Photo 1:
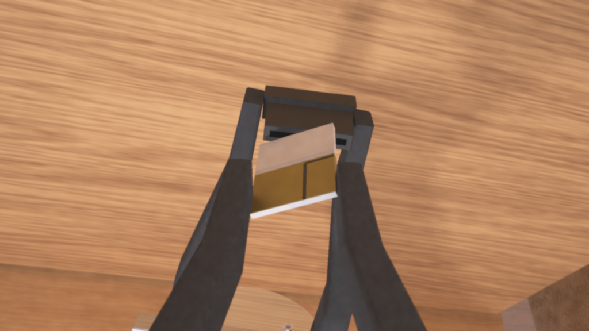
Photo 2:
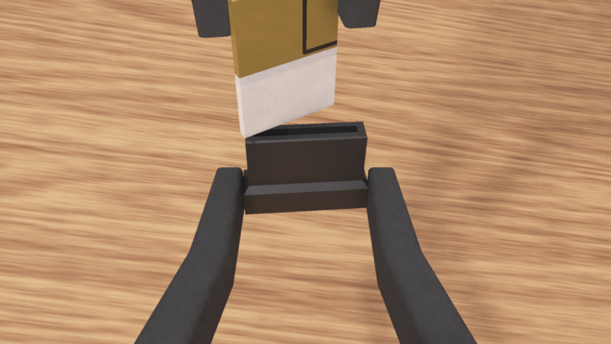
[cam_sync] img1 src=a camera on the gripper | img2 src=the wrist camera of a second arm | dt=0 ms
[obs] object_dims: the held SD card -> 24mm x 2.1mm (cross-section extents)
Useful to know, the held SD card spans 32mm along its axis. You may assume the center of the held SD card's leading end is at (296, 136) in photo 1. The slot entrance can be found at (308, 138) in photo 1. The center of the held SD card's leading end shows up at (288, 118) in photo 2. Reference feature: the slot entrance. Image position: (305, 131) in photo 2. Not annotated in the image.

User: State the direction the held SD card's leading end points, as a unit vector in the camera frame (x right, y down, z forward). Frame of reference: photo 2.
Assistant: [-0.01, 0.73, 0.68]
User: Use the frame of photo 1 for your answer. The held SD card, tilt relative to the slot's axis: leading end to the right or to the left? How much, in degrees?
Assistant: 0 deg
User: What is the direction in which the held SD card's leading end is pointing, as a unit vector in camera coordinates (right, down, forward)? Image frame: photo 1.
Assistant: [0.04, -0.61, 0.80]
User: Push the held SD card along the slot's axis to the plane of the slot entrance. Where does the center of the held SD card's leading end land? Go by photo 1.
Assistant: (296, 131)
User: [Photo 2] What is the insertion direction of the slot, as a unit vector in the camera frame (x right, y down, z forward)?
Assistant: [-0.01, 0.73, 0.68]
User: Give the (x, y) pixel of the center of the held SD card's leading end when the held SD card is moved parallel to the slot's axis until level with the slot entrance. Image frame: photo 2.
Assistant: (289, 127)
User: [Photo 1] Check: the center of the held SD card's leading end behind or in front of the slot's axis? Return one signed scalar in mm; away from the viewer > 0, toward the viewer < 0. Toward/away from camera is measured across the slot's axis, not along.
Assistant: -2.2
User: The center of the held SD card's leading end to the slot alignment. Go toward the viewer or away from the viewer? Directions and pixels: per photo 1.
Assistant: away
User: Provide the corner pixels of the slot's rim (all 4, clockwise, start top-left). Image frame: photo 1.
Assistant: (270, 130), (347, 139), (345, 145), (269, 136)
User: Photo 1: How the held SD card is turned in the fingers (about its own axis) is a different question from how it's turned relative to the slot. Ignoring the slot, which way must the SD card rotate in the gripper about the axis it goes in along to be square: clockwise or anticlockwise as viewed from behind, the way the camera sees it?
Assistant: clockwise
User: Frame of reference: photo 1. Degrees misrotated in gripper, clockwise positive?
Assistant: -22°
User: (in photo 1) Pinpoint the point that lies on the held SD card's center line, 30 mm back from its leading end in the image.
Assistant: (293, 200)
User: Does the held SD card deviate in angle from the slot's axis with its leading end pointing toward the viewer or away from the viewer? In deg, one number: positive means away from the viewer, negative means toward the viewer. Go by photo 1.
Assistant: 0
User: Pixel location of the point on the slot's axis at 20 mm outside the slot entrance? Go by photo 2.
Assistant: (306, 55)
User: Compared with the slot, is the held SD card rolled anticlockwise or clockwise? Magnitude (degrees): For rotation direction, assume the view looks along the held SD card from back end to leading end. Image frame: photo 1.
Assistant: anticlockwise, 28 deg
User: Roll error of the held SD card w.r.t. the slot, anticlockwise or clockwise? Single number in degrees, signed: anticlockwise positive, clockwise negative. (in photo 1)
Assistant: 28
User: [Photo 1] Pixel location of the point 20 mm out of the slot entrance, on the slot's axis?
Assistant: (307, 177)
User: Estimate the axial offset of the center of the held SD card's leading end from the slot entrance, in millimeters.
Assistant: 2.4 mm
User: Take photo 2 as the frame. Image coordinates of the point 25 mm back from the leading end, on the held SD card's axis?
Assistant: (286, 18)
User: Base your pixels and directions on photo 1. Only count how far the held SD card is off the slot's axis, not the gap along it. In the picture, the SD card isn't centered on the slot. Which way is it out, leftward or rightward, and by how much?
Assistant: Leftward, 3.6 mm
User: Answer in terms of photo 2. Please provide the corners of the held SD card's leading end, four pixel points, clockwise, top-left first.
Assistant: (240, 133), (329, 100), (333, 105), (245, 138)
